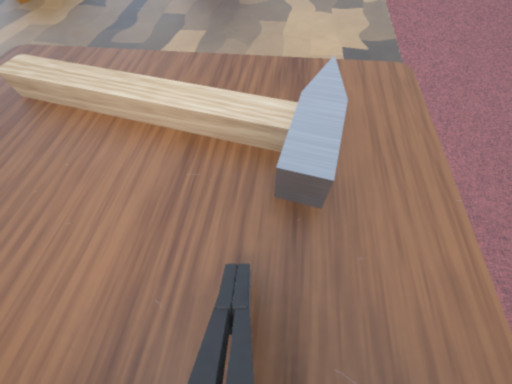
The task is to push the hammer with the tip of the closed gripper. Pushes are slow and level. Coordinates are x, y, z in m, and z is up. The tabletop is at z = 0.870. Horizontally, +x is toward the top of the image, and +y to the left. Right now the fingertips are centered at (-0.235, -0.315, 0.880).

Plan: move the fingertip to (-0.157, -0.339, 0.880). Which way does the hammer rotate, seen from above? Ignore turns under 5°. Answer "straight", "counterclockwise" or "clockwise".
straight
